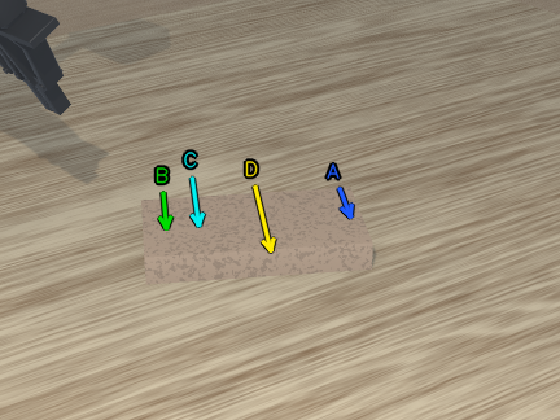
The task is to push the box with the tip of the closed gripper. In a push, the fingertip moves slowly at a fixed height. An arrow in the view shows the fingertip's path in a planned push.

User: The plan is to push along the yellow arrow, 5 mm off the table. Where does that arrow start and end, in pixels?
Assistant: From [255, 186] to [270, 250]

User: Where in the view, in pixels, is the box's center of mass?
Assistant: [253, 233]

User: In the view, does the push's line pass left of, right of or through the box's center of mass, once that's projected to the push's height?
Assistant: Right of it

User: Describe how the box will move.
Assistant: It slides, and turns clockwise by about 20° (seen from above).
